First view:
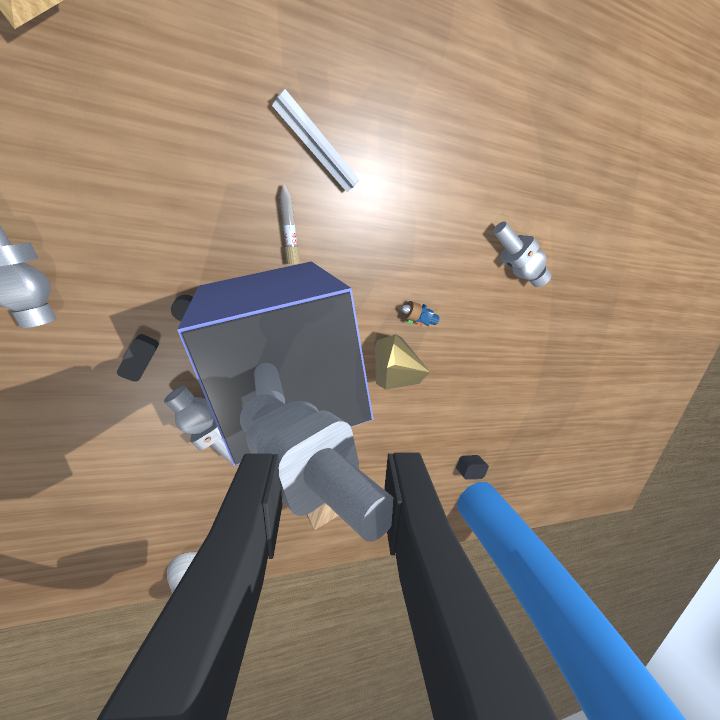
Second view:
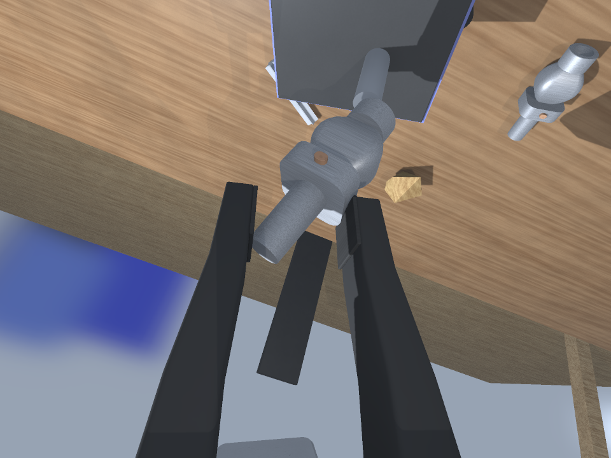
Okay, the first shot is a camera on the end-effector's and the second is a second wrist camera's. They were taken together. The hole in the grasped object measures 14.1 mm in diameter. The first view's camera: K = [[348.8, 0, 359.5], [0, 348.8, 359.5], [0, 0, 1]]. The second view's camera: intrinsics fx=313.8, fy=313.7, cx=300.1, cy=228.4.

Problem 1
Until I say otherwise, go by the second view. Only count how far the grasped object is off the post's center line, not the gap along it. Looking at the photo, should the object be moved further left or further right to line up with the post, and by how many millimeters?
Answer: Further left, 5.6 mm
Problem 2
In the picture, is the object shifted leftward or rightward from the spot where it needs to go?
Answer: It's shifted rightward.
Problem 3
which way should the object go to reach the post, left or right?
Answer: left
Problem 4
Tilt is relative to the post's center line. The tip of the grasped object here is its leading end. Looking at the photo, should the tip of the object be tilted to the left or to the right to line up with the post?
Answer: To the left.
